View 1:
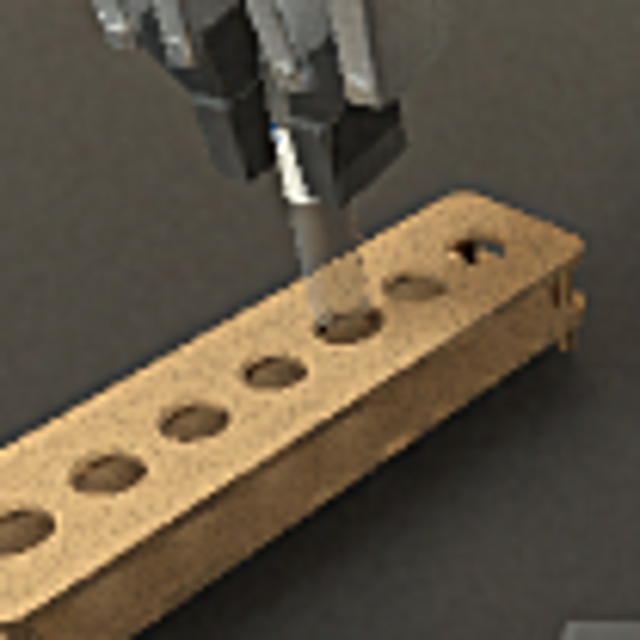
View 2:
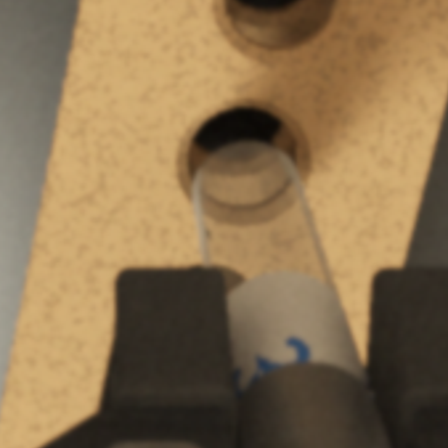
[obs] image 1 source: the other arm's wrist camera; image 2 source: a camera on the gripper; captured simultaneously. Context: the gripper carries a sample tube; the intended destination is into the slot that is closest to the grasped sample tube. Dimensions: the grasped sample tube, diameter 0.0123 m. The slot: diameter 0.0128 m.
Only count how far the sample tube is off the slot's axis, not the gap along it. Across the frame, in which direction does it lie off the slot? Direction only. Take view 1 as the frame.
left
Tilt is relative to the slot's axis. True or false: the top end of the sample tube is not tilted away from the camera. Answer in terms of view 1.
True
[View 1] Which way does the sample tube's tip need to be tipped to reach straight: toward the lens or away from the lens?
Toward the lens, by 3.4°.
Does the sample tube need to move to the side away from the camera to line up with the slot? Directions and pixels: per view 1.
Yes
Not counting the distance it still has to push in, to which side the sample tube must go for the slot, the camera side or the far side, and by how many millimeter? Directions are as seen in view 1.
To the far side, 1.3 mm.
